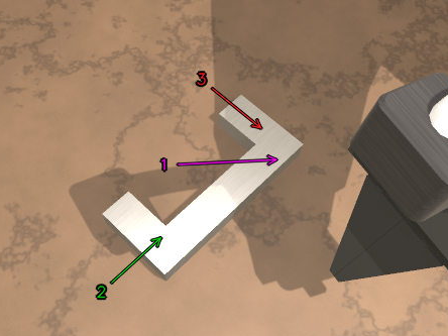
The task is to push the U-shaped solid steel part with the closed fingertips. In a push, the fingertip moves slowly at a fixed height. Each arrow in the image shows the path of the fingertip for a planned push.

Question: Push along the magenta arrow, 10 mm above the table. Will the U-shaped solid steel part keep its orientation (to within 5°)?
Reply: No
